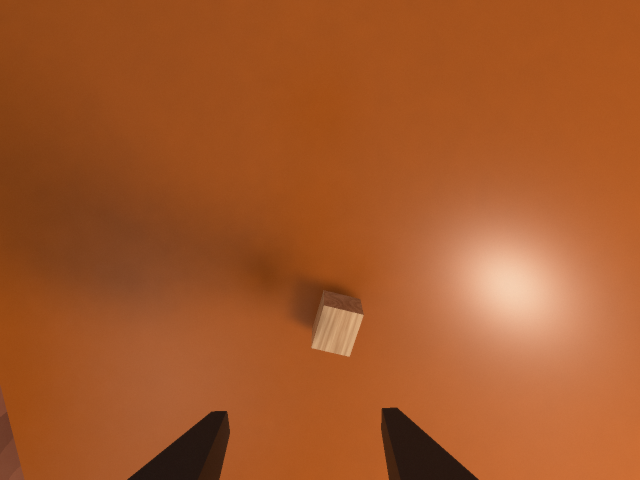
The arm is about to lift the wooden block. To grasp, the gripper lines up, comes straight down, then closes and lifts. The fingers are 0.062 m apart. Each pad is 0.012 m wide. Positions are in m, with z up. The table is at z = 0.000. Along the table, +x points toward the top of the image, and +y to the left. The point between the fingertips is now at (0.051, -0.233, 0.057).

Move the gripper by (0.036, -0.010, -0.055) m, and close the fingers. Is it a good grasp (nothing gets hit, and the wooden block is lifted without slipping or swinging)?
No

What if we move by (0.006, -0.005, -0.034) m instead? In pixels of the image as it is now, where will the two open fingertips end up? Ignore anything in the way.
(255, 358) and (382, 355)

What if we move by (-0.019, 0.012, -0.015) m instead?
(212, 429) and (347, 426)

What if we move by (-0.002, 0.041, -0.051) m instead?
(175, 350) and (290, 347)

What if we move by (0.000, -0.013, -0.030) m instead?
(269, 372) and (397, 370)

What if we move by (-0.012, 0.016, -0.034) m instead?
(214, 388) and (337, 386)

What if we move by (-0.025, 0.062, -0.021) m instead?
(114, 428) and (243, 426)
